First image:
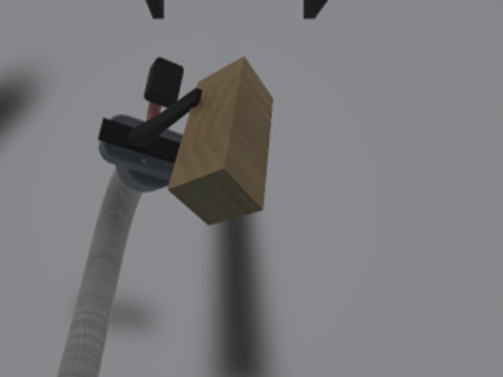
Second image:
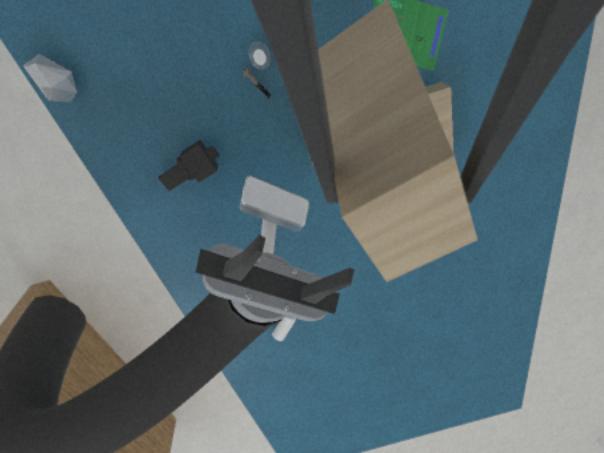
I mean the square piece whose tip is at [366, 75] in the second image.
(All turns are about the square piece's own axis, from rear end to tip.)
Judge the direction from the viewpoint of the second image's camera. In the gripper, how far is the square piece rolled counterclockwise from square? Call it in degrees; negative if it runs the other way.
25
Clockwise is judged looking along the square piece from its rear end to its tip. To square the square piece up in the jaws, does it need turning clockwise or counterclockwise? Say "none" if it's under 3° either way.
clockwise
